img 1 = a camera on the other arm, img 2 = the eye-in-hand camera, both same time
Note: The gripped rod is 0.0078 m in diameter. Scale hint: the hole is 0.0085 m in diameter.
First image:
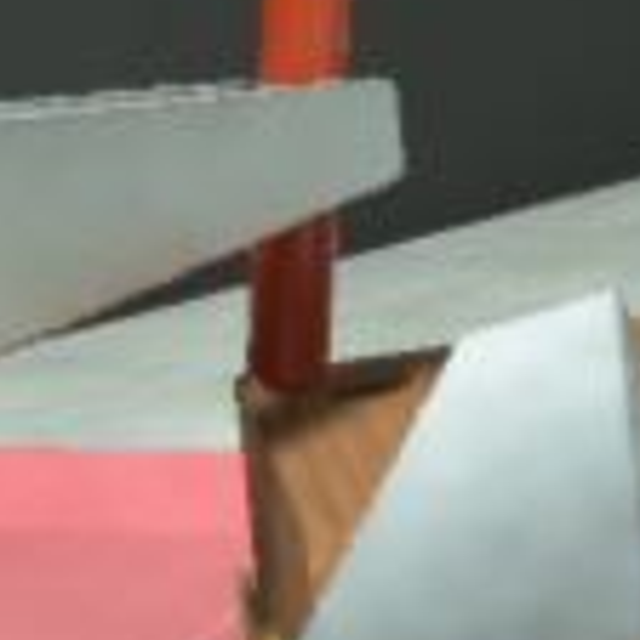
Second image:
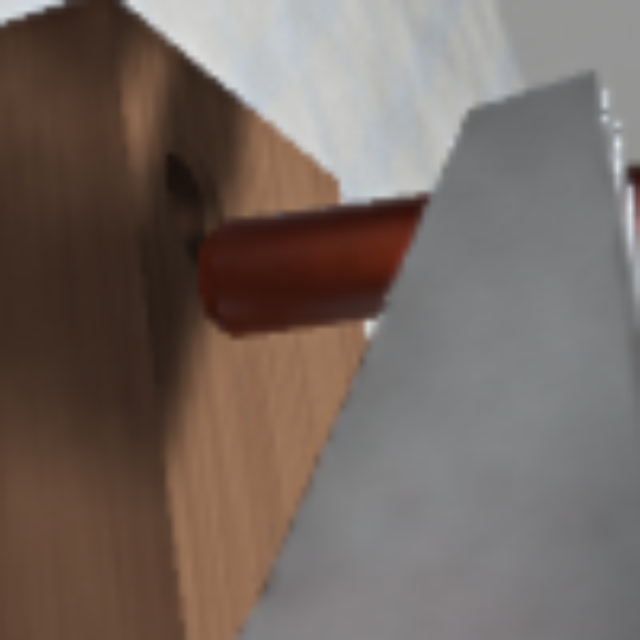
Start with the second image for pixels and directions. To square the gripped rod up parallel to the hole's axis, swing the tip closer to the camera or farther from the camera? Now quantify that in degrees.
5° farther

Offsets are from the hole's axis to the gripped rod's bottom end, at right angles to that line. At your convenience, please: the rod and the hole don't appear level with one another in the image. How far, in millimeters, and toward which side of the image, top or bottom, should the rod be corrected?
Toward the top, 5.3 mm

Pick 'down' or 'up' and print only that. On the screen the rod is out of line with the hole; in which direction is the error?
down

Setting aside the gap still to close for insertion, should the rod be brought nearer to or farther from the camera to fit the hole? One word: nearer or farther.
farther

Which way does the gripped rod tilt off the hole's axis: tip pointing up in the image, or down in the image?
Up

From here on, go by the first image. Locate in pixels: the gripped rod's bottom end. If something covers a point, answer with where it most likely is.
(286, 386)

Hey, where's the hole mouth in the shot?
(360, 386)

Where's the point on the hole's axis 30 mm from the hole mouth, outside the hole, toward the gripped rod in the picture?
(330, 92)

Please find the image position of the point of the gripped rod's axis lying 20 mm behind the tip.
(297, 184)

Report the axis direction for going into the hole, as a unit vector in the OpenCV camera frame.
[0.09, 0.99, 0.13]

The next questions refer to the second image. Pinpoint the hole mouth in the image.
(196, 205)

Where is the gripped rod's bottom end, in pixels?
(207, 282)

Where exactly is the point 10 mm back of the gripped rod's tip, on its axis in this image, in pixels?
(354, 261)

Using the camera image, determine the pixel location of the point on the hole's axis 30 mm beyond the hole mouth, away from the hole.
(584, 86)

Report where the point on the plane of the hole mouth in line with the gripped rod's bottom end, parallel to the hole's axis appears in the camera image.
(164, 295)

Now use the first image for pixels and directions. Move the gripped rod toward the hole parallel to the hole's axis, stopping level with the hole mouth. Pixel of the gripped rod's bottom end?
(290, 417)
